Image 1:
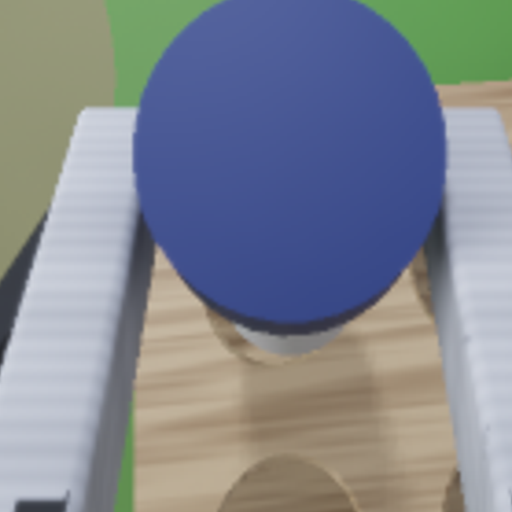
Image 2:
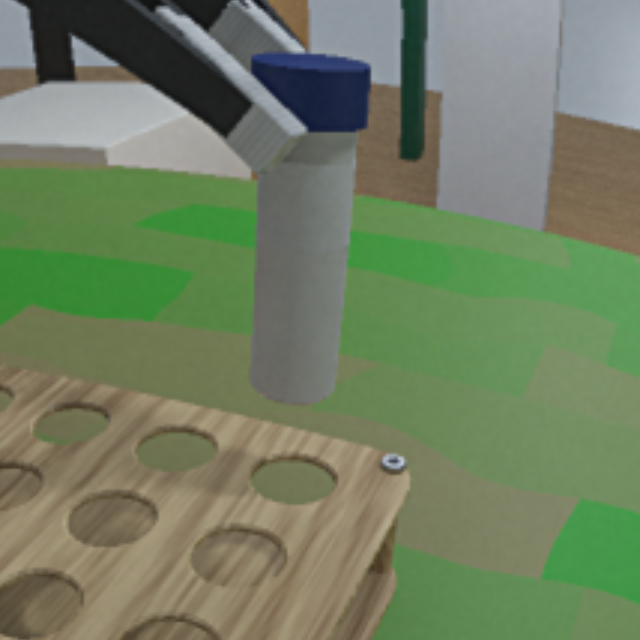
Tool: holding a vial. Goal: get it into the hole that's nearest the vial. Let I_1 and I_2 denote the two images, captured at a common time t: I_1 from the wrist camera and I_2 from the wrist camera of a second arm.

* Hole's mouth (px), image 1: [273, 282]
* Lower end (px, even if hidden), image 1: [289, 269]
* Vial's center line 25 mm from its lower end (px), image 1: [289, 235]
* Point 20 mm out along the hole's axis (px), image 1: [277, 270]
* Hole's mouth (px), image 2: [292, 477]
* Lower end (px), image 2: [292, 386]
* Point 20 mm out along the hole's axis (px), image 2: [295, 396]
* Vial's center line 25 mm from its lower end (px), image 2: [300, 269]
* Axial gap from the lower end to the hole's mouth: 22.9 mm
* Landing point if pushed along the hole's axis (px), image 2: [289, 480]
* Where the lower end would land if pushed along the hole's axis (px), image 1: [283, 283]

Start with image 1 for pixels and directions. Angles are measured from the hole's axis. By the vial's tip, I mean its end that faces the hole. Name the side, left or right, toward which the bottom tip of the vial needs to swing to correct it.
left

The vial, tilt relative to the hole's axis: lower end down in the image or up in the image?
Down

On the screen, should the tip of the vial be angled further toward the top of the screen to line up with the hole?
Yes

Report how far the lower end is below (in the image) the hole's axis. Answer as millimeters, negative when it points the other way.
0.1

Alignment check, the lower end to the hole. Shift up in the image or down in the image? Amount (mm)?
0.1 mm up

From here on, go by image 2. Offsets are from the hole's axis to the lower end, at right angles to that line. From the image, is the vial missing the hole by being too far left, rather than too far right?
Yes

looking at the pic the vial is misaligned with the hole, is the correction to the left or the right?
to the right
